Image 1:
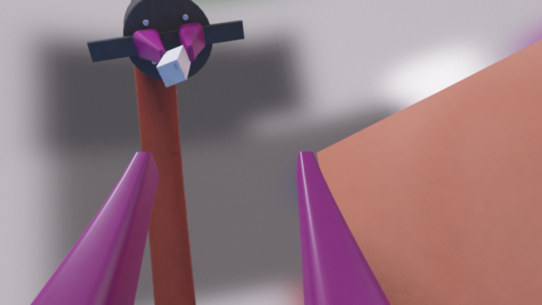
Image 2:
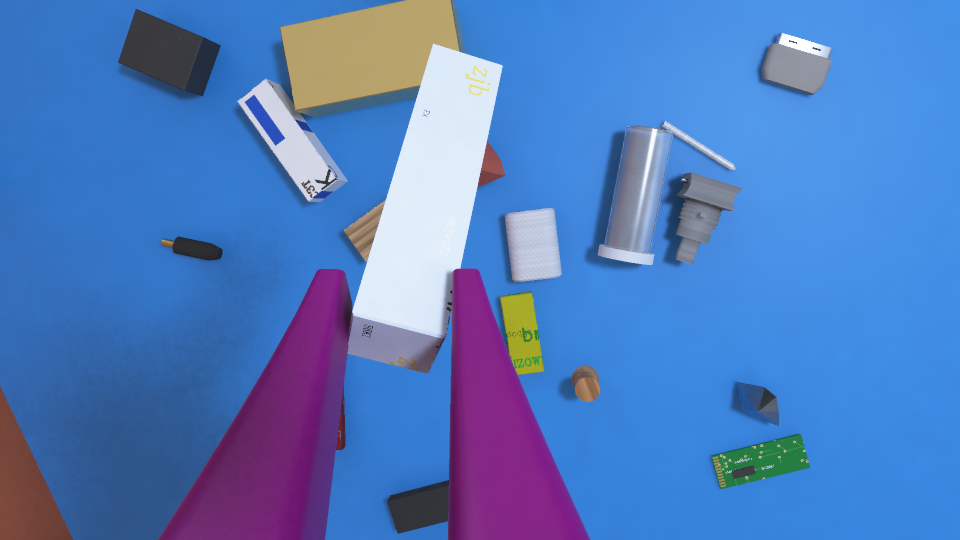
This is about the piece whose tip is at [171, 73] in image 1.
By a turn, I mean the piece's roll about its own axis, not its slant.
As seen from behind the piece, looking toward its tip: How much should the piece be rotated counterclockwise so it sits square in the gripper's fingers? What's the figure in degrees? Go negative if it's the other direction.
13.7
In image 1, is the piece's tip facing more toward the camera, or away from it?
toward
